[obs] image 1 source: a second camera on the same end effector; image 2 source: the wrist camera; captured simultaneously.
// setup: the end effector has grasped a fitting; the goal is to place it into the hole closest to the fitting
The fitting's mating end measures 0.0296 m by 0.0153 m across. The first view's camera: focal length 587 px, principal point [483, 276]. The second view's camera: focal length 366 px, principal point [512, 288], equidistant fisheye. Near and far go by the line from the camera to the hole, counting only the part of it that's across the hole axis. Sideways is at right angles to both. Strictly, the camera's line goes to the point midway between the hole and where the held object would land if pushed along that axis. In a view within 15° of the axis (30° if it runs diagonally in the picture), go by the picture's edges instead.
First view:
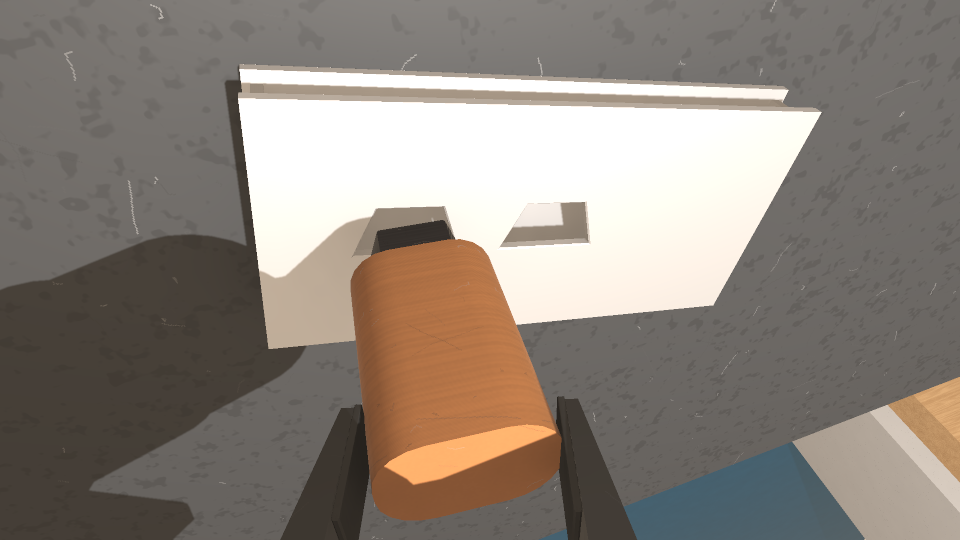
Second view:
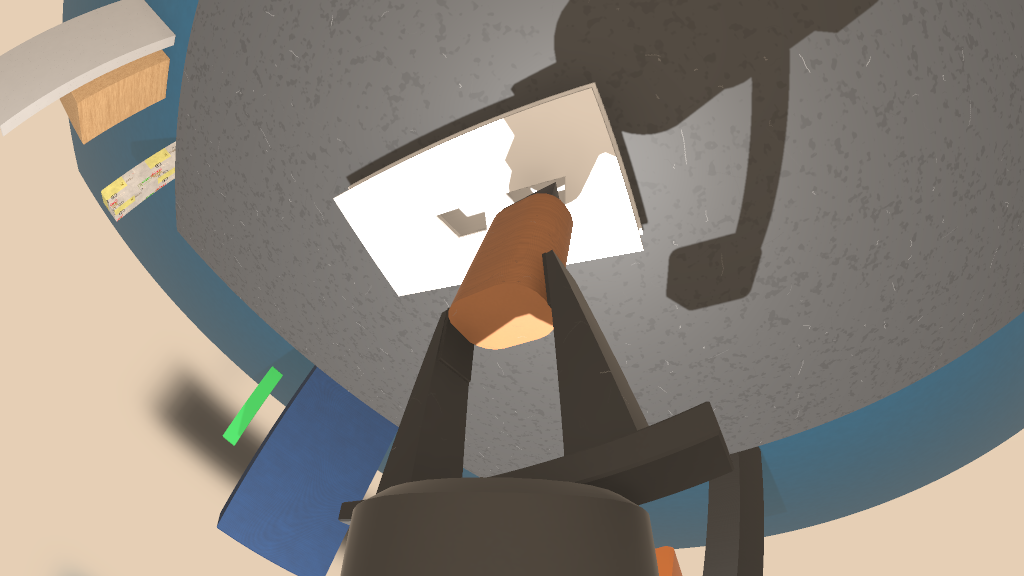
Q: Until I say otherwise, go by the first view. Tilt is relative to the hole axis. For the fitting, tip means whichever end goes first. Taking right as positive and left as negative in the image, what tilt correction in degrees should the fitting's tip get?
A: -2°
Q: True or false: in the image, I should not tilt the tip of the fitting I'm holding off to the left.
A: False
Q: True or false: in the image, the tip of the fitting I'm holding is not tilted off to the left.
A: True
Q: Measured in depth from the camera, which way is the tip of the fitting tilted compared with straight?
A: Away from the camera
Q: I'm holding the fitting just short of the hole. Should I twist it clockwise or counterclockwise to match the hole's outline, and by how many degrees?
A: Clockwise, 10 degrees.
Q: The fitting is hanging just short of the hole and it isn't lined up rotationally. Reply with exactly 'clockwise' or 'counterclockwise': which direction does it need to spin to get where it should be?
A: clockwise
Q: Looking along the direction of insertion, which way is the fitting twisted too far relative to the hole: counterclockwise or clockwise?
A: counterclockwise
